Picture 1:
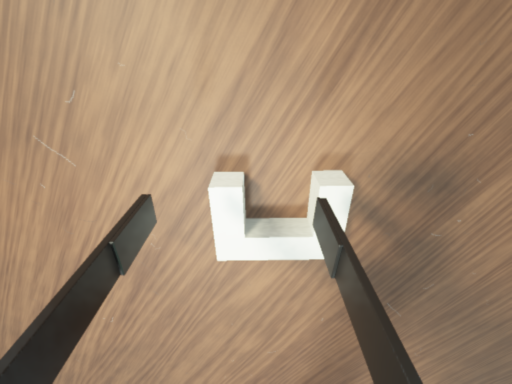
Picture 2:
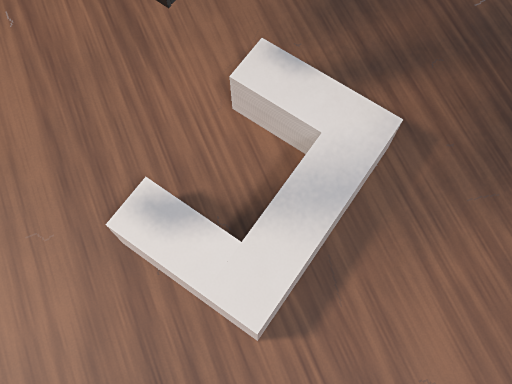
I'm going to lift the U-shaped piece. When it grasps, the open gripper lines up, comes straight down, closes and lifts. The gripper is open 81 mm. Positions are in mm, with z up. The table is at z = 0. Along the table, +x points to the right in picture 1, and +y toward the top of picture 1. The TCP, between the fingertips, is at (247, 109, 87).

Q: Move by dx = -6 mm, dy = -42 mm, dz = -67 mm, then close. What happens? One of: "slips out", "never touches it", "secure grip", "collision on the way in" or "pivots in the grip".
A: secure grip

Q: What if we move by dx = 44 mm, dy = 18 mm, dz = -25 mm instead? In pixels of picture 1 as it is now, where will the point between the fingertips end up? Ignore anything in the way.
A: (314, 158)

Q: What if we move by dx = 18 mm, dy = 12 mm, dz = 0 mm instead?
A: (270, 189)

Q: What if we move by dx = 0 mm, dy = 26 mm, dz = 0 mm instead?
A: (232, 161)

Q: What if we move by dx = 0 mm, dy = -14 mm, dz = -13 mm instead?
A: (237, 217)
